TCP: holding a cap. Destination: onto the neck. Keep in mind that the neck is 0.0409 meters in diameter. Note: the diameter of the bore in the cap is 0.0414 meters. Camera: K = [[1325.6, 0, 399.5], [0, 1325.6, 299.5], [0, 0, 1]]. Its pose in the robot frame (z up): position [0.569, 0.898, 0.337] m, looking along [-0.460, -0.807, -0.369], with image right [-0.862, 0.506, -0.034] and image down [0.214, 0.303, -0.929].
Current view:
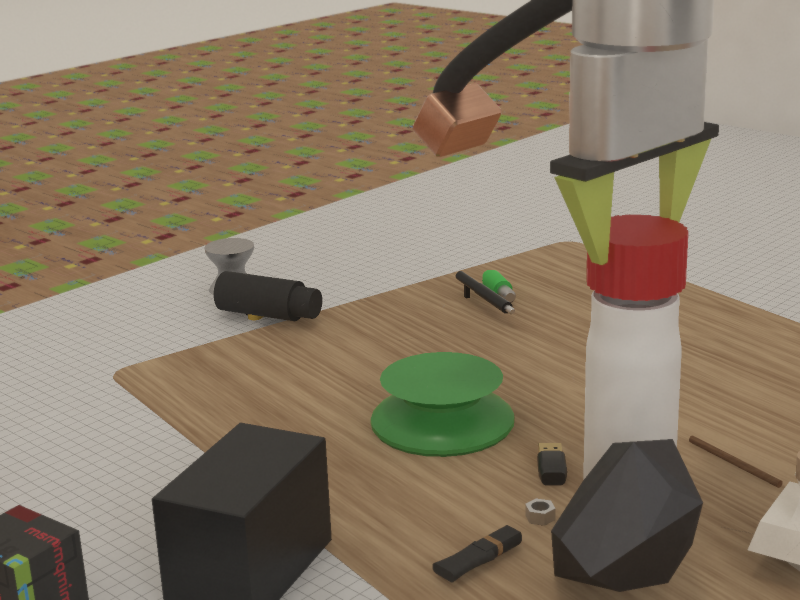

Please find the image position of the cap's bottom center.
[635, 282]

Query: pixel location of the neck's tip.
[635, 294]

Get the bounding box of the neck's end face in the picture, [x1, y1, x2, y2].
[593, 279, 677, 310]

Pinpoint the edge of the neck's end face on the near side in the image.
[634, 310]

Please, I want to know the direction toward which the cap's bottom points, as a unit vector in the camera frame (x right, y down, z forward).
[0.03, 0.93, 0.37]

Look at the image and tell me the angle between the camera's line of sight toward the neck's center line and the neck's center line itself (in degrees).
69

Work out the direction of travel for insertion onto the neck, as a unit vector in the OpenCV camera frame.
[0.03, 0.93, 0.37]

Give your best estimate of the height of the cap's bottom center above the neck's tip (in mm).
6

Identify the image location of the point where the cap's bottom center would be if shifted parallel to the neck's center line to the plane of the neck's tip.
[635, 294]

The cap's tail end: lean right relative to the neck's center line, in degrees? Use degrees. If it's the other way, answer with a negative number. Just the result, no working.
0

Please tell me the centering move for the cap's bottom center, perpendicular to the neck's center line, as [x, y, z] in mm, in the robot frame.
[0.0, 0.0, 0.0]

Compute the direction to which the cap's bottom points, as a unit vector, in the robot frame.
[0.00, 0.00, -1.00]
